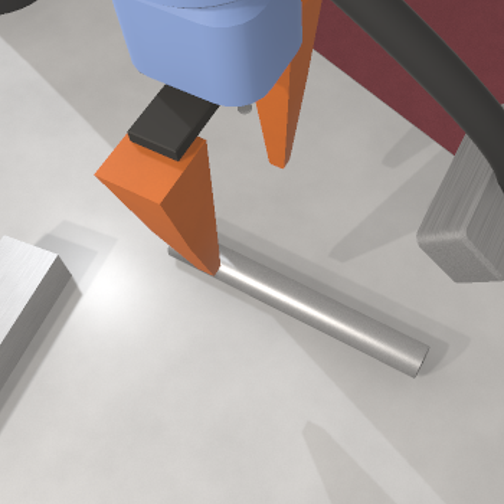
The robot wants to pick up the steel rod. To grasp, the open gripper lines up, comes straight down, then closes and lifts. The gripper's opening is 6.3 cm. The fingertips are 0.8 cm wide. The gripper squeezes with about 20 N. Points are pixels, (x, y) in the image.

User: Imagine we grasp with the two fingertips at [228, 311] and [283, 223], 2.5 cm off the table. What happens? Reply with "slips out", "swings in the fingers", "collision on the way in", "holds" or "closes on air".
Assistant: closes on air
